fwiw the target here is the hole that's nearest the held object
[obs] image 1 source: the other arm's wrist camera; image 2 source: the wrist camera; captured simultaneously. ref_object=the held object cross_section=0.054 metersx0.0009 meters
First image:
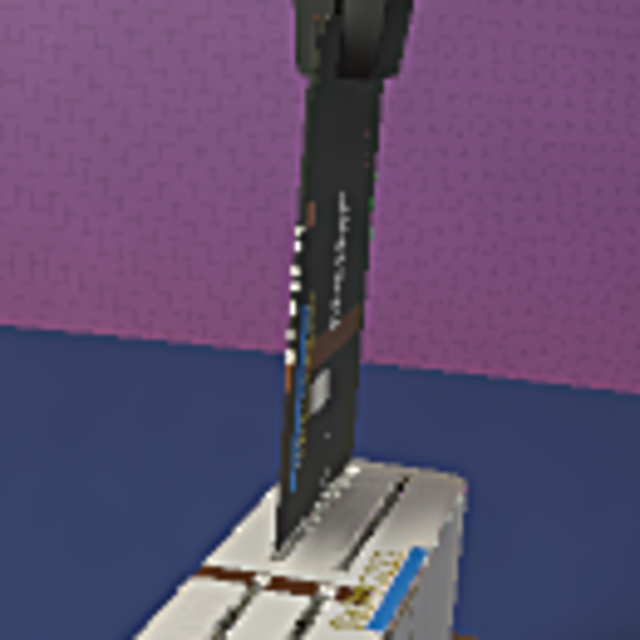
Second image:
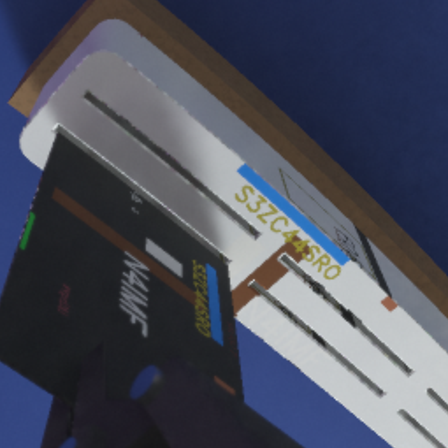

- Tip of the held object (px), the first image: (316, 502)
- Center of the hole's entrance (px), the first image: (317, 510)
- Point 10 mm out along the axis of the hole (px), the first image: (321, 456)
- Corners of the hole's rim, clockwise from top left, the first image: (346, 468), (355, 469), (283, 560), (272, 558)
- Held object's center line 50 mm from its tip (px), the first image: (337, 224)
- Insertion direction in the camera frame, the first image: [-0.09, 0.94, 0.33]
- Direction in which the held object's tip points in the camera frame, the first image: [-0.08, 0.94, 0.33]
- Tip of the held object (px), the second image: (145, 201)
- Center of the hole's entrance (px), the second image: (145, 197)
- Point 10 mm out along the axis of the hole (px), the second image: (144, 215)
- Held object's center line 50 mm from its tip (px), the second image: (139, 314)
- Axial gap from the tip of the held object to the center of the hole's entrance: 0.0016 m
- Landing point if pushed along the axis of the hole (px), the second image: (146, 198)
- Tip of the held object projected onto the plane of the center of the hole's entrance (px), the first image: (315, 510)
